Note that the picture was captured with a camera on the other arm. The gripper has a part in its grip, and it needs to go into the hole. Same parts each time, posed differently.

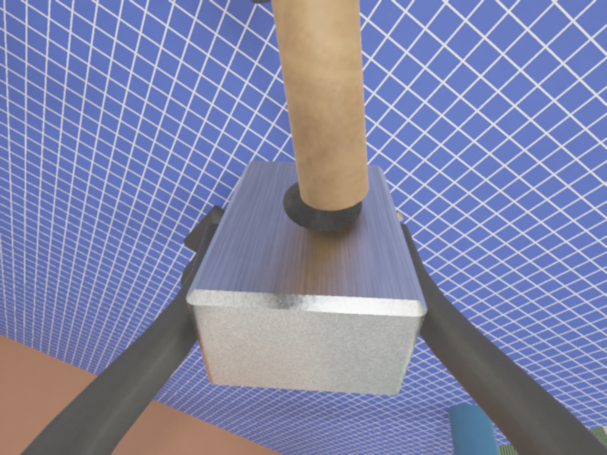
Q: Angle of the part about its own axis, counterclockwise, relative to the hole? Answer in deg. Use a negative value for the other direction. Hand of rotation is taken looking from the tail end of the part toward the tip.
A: 0
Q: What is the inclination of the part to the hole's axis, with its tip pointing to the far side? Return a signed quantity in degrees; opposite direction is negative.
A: -7
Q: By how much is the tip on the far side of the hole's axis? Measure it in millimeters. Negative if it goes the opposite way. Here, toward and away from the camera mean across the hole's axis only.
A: 0
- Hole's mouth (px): (322, 200)

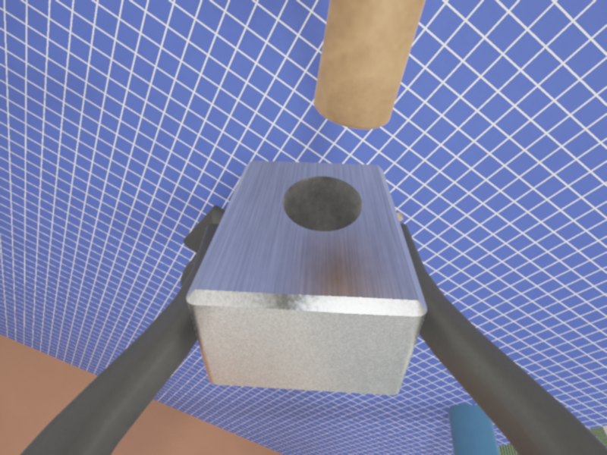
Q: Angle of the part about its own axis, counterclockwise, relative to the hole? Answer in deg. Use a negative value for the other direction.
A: -1
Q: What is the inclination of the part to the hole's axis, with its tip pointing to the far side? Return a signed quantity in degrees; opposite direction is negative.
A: 0
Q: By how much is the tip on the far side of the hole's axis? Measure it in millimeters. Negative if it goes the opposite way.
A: 2
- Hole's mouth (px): (322, 200)

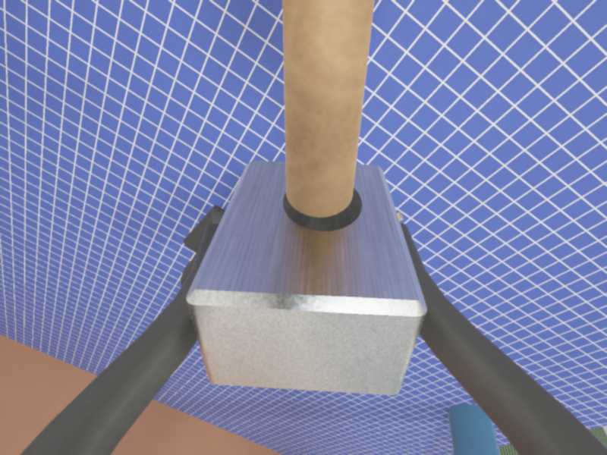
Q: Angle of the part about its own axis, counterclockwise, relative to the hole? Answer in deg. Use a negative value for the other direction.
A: 0
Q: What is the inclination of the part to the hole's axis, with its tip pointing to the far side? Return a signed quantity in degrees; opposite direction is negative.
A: 0
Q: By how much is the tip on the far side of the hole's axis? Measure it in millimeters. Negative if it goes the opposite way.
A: 1
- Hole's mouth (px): (322, 200)

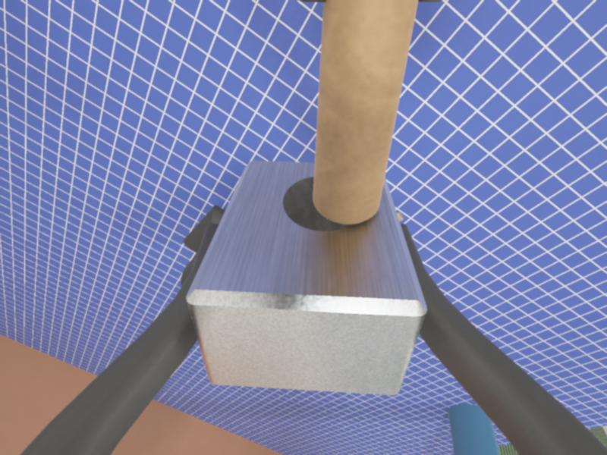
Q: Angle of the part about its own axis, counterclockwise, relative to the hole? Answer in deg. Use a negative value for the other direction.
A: -6
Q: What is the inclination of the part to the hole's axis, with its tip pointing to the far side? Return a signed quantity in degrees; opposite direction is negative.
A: -1
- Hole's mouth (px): (322, 200)

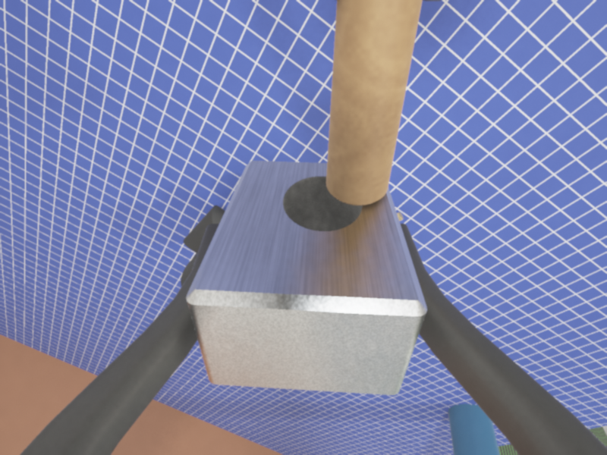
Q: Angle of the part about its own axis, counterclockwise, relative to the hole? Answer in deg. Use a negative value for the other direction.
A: -7
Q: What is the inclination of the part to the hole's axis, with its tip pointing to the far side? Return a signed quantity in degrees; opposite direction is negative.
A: 0
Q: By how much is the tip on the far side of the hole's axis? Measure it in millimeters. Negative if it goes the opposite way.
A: 9
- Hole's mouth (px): (322, 200)

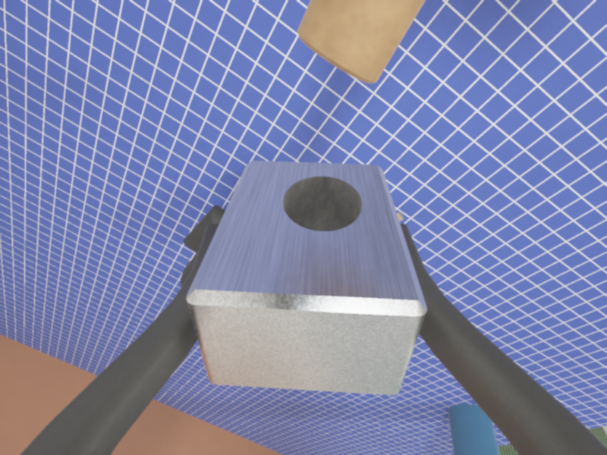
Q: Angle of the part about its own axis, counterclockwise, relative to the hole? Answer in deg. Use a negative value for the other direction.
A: 13
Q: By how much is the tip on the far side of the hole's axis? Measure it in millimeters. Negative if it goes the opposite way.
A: -2
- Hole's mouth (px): (322, 200)

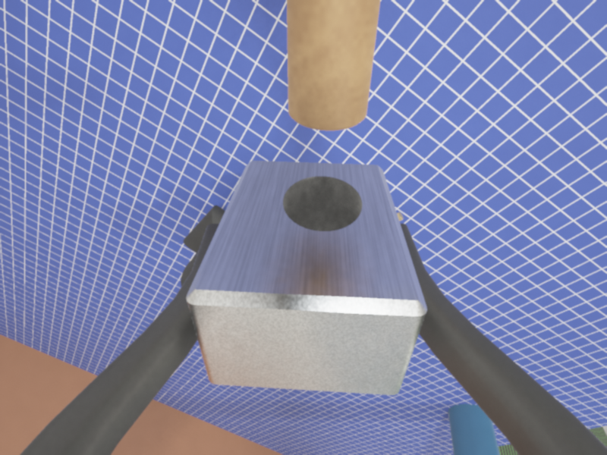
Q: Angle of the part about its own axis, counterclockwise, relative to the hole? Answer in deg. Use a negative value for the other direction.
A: 0
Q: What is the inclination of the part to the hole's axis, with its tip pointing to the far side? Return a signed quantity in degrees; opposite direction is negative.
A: 0
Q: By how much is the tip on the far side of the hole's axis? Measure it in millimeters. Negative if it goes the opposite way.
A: 0
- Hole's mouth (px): (322, 200)

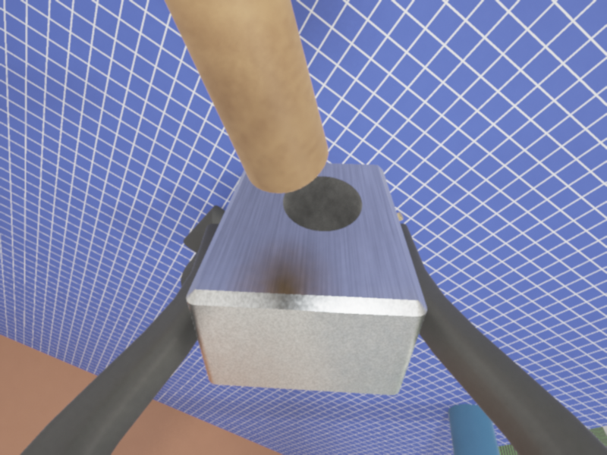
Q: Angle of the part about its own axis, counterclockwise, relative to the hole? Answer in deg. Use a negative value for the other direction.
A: 11
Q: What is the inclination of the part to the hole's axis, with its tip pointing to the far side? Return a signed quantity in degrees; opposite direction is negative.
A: 8
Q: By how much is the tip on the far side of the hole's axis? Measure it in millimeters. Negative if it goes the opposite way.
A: -11
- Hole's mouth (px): (322, 200)
